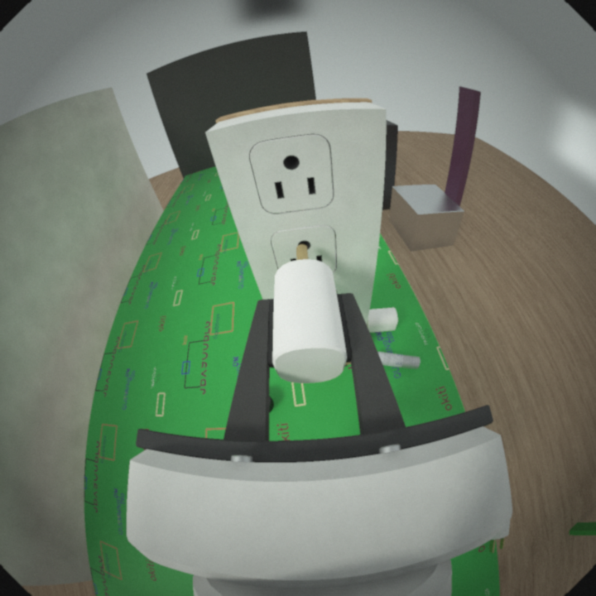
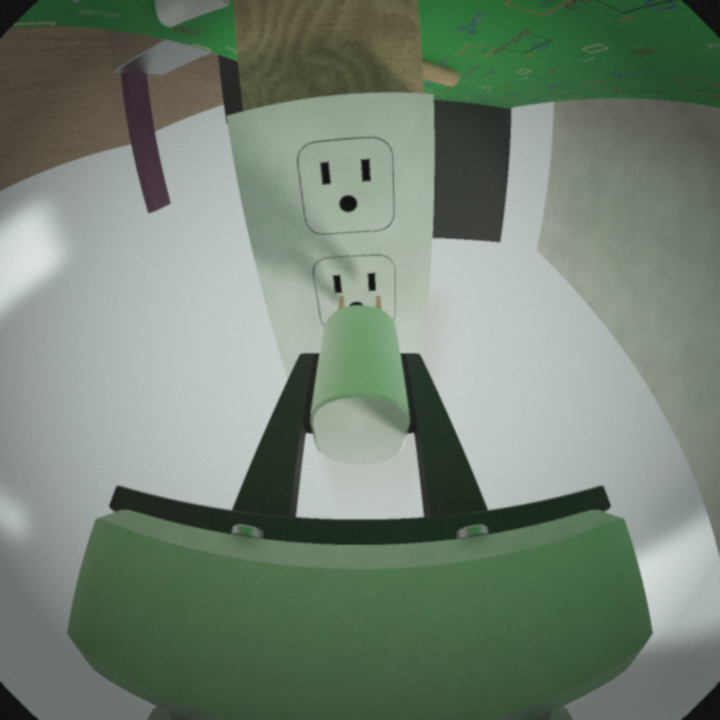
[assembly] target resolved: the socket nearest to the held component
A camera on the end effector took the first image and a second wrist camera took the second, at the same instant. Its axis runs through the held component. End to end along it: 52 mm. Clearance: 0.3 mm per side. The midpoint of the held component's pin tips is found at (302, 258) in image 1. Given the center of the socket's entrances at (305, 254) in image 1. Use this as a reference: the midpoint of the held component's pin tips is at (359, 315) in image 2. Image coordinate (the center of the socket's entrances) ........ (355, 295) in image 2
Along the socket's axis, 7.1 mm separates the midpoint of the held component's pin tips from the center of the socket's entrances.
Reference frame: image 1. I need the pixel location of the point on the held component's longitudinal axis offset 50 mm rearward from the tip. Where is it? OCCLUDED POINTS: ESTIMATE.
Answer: (309, 361)

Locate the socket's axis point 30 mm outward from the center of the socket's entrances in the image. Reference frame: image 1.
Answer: (310, 304)

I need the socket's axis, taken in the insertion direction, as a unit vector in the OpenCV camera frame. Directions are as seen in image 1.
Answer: [-0.04, -0.77, 0.63]

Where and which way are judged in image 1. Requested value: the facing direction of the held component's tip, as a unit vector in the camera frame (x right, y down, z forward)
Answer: [-0.04, -0.77, 0.63]

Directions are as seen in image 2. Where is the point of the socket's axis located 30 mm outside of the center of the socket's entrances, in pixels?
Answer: (354, 344)

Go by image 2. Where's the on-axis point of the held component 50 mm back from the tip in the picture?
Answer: (359, 428)

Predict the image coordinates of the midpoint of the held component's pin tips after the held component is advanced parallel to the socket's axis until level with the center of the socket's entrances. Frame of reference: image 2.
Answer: (359, 305)

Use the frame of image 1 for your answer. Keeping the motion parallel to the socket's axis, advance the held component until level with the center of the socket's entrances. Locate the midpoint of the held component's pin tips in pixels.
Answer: (301, 248)

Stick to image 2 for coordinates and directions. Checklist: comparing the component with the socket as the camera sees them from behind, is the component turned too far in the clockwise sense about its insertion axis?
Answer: Yes

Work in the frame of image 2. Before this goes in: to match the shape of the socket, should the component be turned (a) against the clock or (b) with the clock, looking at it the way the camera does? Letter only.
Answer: a

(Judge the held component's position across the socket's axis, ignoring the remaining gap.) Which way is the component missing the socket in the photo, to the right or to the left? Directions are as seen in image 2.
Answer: It's missing it to the right.

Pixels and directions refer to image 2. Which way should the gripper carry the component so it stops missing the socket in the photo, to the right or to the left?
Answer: It should carry it to the left.

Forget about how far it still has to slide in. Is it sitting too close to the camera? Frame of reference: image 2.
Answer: No

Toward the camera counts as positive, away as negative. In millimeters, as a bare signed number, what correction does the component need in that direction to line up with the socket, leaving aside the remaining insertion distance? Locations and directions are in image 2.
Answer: 4.5
